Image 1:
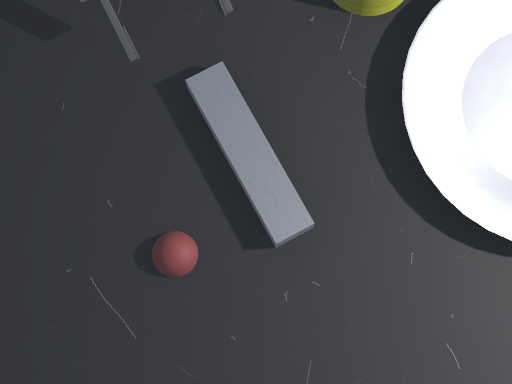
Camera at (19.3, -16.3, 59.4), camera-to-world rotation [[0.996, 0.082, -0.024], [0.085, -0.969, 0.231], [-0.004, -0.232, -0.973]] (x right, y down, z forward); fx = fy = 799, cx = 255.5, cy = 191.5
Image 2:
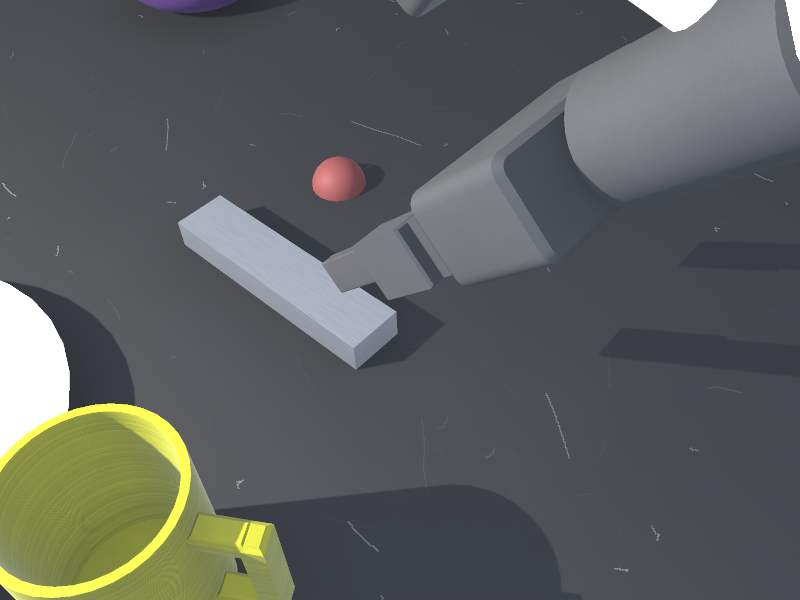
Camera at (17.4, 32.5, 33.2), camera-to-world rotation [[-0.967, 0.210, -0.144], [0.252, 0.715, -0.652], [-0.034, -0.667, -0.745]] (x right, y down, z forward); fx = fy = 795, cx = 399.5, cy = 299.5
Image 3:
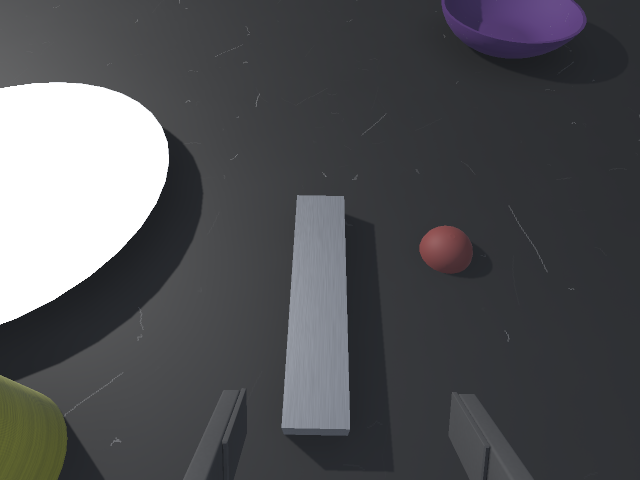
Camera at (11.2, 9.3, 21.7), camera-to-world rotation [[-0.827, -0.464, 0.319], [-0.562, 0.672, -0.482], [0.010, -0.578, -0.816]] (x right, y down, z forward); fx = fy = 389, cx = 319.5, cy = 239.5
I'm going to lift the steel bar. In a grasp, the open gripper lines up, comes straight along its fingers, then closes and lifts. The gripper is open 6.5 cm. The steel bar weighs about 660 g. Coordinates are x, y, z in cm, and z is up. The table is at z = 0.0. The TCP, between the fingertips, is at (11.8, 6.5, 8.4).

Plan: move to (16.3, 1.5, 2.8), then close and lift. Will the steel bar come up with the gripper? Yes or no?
No

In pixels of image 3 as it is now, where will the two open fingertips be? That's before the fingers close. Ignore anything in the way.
(258, 300) and (379, 302)

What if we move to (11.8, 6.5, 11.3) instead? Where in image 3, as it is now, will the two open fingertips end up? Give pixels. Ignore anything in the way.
(231, 385) and (481, 389)

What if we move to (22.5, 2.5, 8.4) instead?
(126, 192) and (268, 194)
